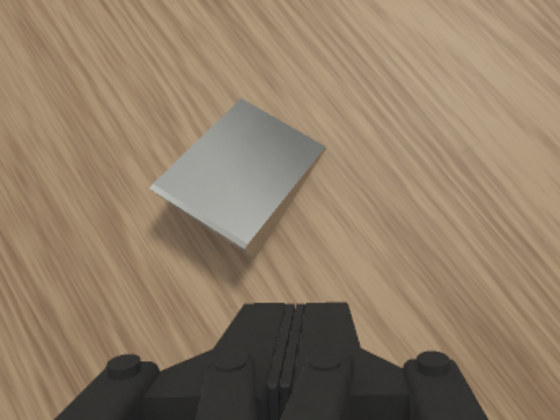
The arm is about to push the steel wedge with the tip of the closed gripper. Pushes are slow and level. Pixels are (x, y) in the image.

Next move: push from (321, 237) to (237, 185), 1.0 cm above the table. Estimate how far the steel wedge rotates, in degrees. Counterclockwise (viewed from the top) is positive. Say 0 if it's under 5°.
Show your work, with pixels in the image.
In the image, it goes mostly left.
The center of mass is at (235, 184).
The push's line passes through the center of mass.
Pushing left, through the center of mass, slides it with almost no turn.
Answer: 0
